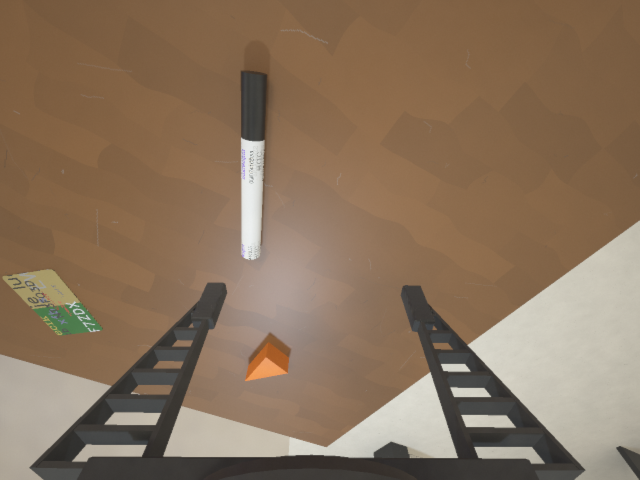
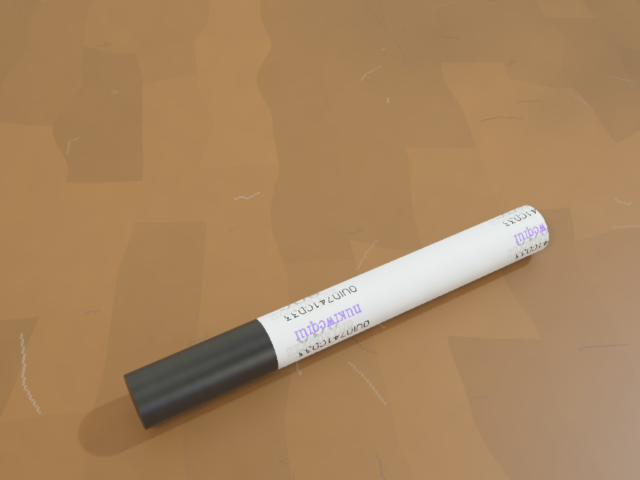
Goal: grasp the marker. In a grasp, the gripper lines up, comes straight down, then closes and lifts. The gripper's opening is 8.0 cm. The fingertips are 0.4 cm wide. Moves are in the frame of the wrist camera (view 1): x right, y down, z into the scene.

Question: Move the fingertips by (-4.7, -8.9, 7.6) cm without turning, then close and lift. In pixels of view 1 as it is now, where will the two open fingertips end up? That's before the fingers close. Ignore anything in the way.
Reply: (193, 145) and (306, 147)

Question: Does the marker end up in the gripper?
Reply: Yes
